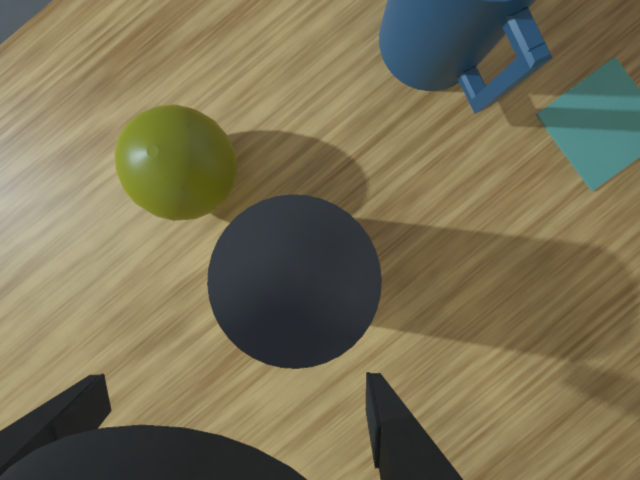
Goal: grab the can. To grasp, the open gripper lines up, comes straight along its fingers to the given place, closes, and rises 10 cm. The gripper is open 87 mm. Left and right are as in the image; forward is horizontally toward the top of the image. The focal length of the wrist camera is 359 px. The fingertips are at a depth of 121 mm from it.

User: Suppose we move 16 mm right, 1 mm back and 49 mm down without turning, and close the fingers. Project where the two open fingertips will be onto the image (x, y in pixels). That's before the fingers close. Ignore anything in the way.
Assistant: (202, 350) and (386, 349)

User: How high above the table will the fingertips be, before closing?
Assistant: 92 mm

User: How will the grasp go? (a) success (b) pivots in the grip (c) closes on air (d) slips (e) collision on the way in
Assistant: d
